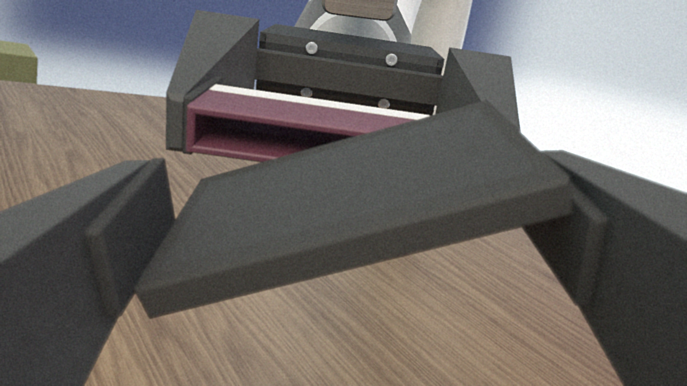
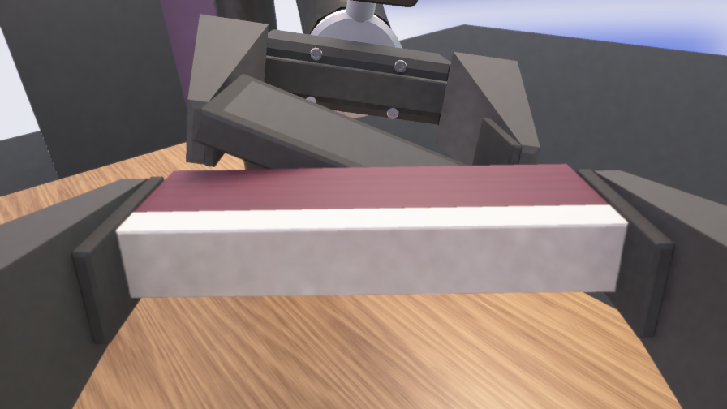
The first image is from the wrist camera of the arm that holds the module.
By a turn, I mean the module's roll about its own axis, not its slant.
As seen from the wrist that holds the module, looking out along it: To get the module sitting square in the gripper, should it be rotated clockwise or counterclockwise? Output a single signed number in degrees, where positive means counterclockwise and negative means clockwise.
-15

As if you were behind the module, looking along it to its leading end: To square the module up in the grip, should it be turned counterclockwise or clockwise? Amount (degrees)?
clockwise, 15 deg

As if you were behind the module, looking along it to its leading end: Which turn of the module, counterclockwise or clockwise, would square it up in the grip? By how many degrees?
clockwise, 15 deg

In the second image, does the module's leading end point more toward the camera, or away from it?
toward

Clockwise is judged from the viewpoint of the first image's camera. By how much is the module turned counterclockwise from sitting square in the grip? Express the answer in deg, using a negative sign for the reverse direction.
15
